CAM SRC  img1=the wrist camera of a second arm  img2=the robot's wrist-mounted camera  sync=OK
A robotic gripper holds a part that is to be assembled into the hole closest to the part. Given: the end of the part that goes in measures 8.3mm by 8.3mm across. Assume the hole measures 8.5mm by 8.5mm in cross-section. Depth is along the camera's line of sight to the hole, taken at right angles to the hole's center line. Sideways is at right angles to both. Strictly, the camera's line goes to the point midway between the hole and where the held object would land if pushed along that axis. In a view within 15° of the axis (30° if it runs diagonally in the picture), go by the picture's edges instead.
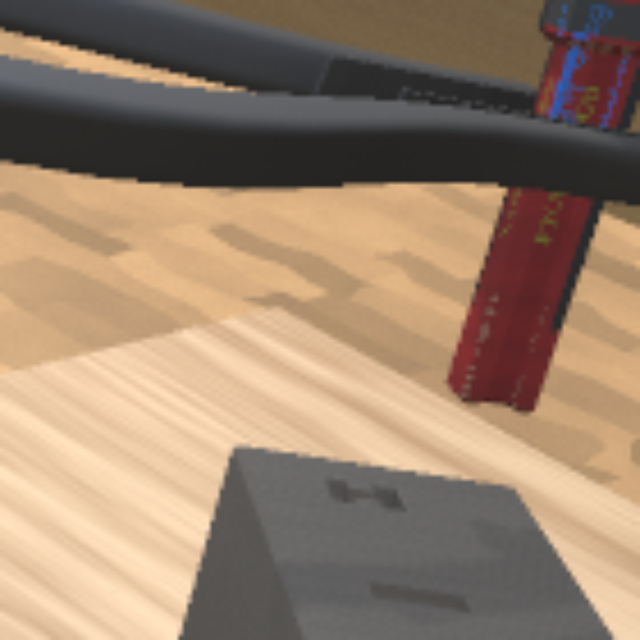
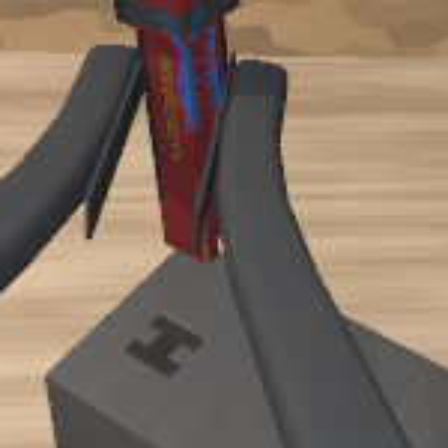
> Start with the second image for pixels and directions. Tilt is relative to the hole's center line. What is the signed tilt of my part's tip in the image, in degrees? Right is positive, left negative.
3°
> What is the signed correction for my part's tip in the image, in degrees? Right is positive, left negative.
-3°
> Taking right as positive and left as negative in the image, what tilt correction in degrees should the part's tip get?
-3°
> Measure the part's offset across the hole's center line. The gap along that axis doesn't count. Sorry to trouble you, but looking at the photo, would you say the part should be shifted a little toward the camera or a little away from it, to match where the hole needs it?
toward
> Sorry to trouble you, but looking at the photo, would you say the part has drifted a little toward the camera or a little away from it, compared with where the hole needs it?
away
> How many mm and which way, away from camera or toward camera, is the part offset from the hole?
7.6 mm away from the camera.
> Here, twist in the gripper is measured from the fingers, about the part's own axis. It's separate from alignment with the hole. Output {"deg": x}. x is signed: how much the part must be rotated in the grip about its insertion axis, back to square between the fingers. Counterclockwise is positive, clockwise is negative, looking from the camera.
{"deg": 31}
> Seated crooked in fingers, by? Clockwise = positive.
+31°
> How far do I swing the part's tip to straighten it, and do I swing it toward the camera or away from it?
4°, away from the camera
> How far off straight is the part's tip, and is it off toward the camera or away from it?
4°, toward the camera
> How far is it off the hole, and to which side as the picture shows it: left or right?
6.6 mm to the right
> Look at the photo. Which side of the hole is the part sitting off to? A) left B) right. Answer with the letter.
B
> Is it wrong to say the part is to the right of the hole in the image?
No
